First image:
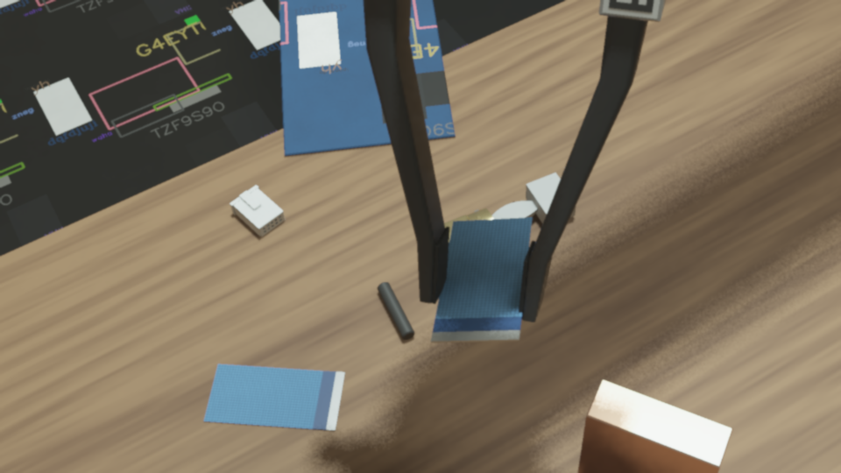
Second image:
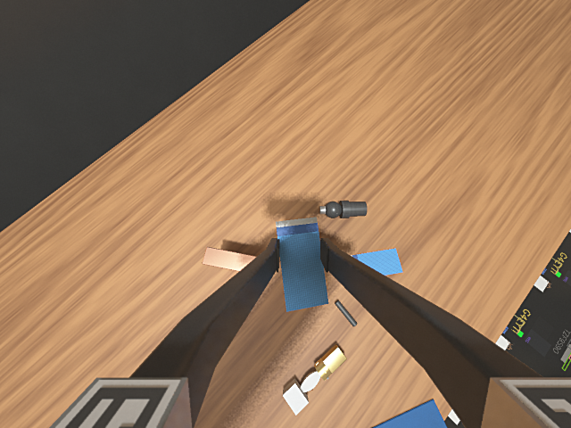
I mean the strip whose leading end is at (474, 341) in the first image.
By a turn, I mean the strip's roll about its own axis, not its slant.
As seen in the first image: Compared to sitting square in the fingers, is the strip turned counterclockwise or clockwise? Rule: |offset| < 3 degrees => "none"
Counterclockwise
